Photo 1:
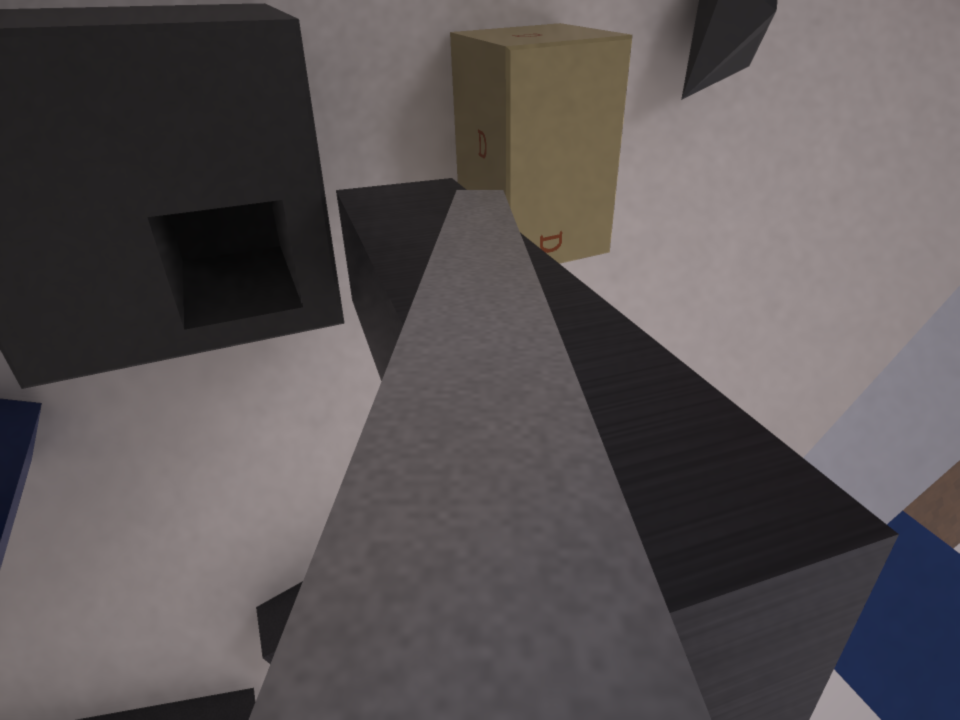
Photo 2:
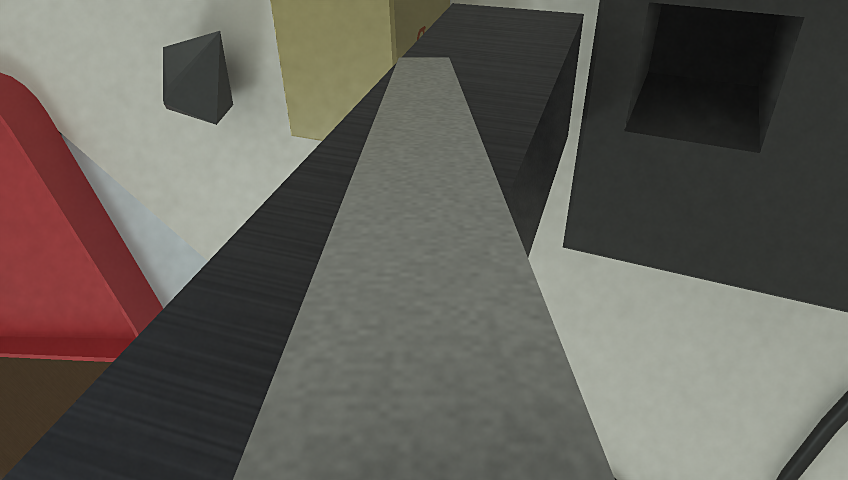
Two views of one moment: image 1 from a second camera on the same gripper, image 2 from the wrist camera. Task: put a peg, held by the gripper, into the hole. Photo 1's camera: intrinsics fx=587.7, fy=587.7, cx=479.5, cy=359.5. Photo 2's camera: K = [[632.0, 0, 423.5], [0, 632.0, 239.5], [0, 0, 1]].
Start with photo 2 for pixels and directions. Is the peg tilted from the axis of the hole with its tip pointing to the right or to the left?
Left
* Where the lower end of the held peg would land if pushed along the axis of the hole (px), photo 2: (519, 64)
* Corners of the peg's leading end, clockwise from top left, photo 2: (452, 3), (584, 13), (568, 136), (452, 120)
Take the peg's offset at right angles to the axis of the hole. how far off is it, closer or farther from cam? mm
farther, 11.4 mm
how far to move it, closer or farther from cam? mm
closer, 11.4 mm
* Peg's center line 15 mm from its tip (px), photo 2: (490, 110)
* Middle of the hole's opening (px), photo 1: (232, 266)
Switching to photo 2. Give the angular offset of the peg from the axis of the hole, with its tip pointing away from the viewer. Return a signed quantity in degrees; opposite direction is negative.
-2
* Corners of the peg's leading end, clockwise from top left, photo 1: (335, 190), (451, 177), (456, 284), (352, 300)
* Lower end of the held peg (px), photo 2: (512, 71)
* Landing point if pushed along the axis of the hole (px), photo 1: (394, 232)
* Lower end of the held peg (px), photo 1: (400, 240)
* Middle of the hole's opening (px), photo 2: (705, 79)
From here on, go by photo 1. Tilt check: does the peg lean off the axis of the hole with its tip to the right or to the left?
Right
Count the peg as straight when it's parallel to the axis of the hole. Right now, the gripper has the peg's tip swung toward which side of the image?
Right
